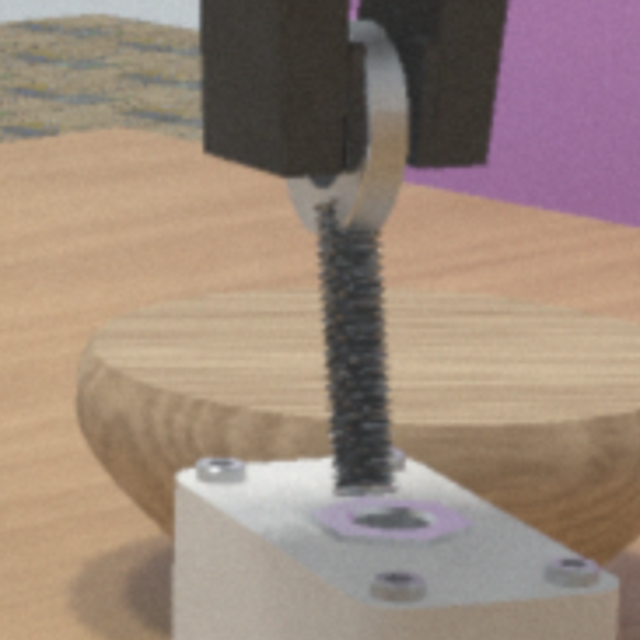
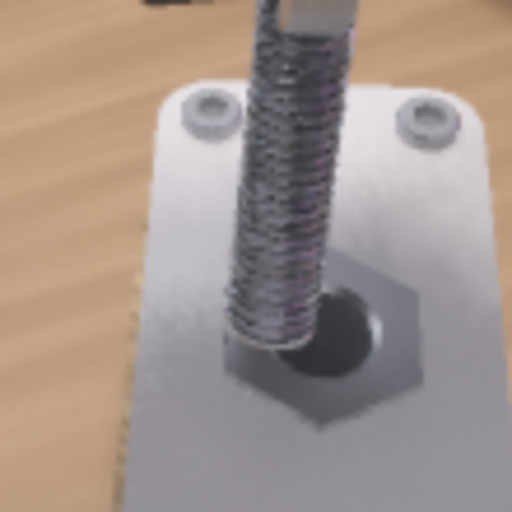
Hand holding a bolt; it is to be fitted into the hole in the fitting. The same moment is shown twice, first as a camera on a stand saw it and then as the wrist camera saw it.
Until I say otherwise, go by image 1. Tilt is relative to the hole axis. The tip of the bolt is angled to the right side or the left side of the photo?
It is angled to the right side.
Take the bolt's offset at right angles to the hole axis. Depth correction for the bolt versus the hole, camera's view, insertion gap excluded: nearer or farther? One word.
farther
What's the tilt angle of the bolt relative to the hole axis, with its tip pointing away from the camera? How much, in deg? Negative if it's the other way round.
-19.0
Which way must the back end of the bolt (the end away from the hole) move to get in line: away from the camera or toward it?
Toward it
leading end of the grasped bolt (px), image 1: (364, 493)
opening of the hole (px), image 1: (391, 517)
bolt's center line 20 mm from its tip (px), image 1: (354, 320)
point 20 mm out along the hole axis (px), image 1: (398, 349)
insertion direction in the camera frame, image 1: [-0.05, 0.94, 0.34]
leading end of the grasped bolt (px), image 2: (270, 324)
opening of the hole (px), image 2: (321, 330)
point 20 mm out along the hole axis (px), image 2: (339, 190)
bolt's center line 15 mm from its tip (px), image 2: (287, 178)
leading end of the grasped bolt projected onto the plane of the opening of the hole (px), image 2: (268, 349)
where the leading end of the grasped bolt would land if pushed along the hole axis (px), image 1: (363, 526)
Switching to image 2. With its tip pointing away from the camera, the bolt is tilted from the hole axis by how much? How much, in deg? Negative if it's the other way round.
-19.8
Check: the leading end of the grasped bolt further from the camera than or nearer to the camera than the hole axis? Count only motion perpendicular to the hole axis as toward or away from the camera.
nearer
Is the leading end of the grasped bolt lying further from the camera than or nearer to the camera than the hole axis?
nearer
